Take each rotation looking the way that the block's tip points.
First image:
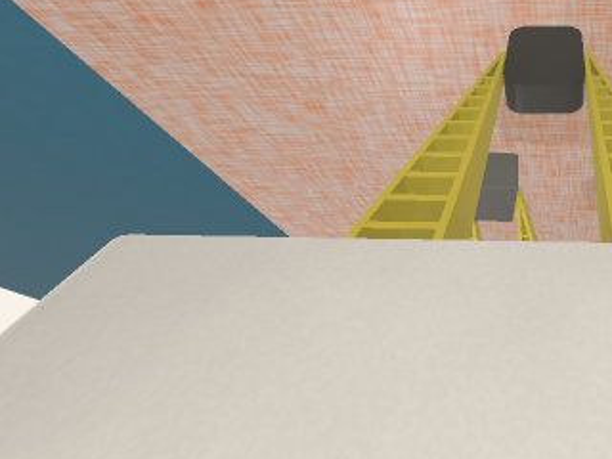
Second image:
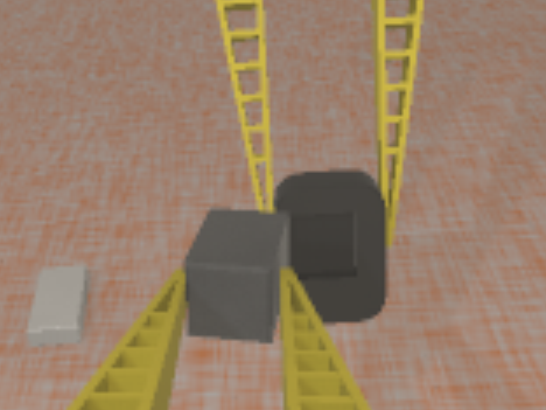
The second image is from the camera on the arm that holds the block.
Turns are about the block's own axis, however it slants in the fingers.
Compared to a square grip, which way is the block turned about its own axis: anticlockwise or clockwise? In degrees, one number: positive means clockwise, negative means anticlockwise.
-1
